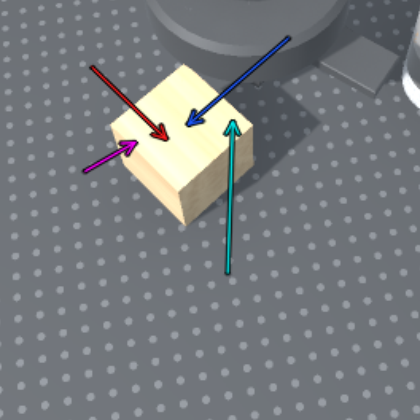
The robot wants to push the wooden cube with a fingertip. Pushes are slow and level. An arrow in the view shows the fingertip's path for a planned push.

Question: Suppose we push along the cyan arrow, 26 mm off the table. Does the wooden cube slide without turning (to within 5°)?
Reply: No
